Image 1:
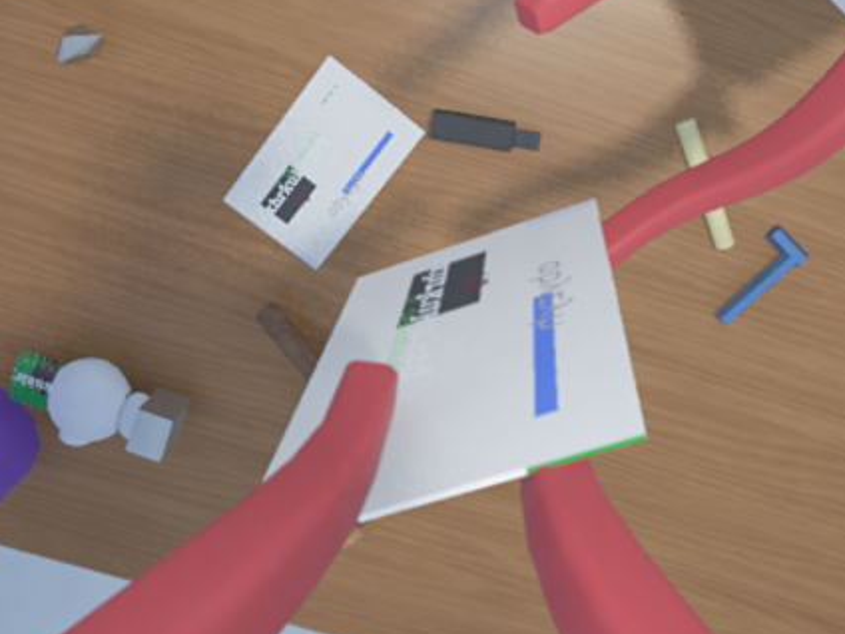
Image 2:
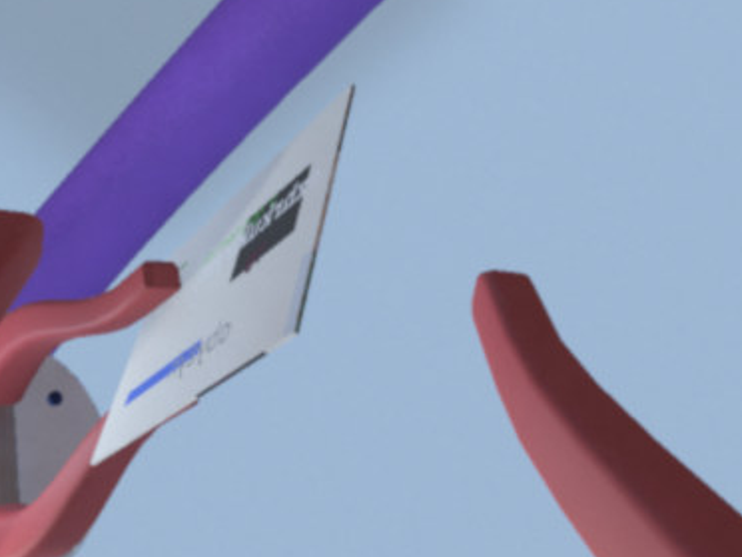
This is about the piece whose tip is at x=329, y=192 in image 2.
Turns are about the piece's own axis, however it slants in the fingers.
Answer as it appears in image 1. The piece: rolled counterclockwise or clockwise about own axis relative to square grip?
counterclockwise

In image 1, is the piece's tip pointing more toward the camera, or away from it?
away
